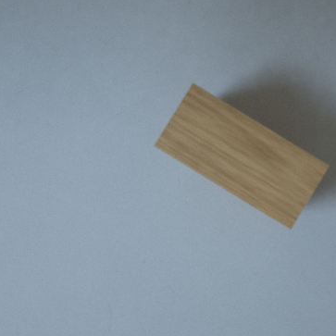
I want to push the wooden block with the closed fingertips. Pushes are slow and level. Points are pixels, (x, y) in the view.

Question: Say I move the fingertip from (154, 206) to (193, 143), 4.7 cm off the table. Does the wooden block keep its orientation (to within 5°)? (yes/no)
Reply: no

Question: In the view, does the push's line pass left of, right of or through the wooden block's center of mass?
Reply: Left of it

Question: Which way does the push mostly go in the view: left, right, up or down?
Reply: up
